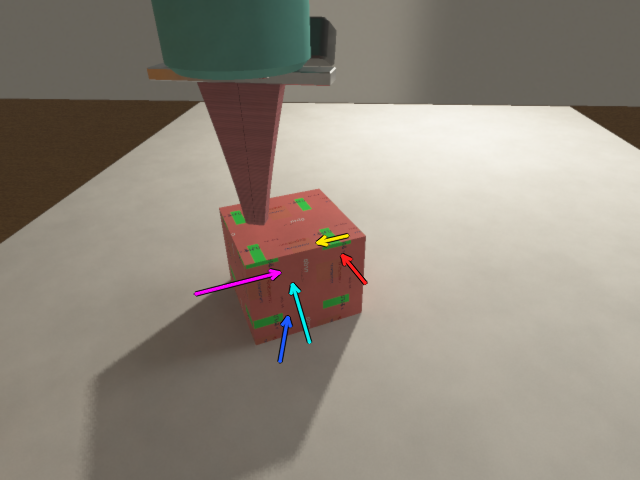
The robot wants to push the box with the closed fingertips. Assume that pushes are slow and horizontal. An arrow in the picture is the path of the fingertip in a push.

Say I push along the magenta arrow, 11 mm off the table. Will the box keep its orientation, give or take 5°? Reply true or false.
false

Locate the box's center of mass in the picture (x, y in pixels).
(290, 260)
